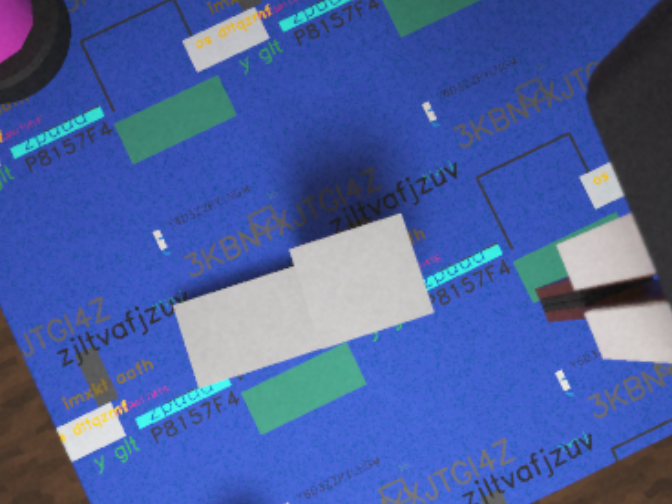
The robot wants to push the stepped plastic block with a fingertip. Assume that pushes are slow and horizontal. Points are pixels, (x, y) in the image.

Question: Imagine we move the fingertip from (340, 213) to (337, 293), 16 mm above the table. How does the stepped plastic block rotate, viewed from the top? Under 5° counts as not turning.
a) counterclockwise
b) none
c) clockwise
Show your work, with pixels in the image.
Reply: In the image, it goes mostly down.
The center of mass is at (339, 294).
The push's line passes through the center of mass.
Pushing down, through the center of mass, slides it with almost no turn.
Answer: b
